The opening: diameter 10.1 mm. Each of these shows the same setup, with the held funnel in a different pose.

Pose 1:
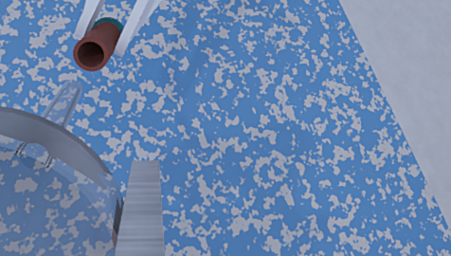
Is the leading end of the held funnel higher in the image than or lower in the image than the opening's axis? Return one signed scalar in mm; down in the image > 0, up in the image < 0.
4.0
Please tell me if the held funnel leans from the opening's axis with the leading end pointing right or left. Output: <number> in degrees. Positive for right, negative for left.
-4
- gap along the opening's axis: 28.1 mm

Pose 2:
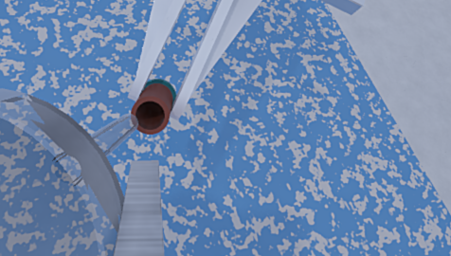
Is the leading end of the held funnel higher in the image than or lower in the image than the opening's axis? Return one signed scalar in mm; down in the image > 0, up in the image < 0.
0.4
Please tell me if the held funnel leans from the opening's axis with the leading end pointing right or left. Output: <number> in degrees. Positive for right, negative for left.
9
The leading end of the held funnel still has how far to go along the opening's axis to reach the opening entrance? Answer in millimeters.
Hard to tell when looking along the axis: roughly 0 to 16 mm. A side view would settle it.

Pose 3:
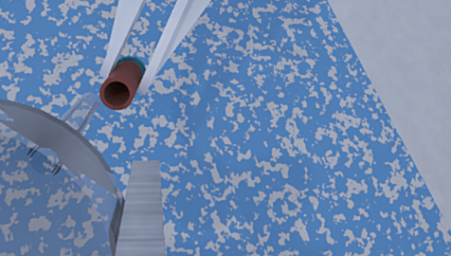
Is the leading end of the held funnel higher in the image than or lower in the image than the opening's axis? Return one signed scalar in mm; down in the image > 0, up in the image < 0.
-5.3
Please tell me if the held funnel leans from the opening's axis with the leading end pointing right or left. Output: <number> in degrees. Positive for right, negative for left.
0
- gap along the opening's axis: 29.1 mm

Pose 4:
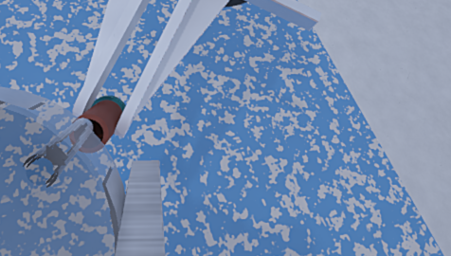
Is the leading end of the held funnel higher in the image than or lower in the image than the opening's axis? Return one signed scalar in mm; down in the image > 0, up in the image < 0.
-3.6
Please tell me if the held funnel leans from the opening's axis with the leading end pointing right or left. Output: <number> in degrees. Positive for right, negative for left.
-2
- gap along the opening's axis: 7.2 mm

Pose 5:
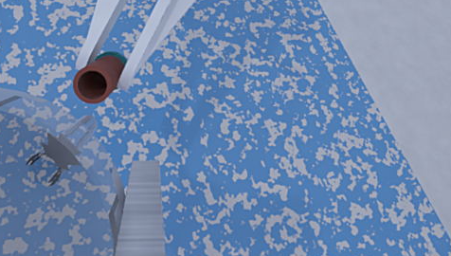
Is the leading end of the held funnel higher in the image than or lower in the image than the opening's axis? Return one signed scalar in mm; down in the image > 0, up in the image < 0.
10.9
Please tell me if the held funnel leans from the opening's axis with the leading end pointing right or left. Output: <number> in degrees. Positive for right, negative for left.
-1
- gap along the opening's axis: 11.3 mm
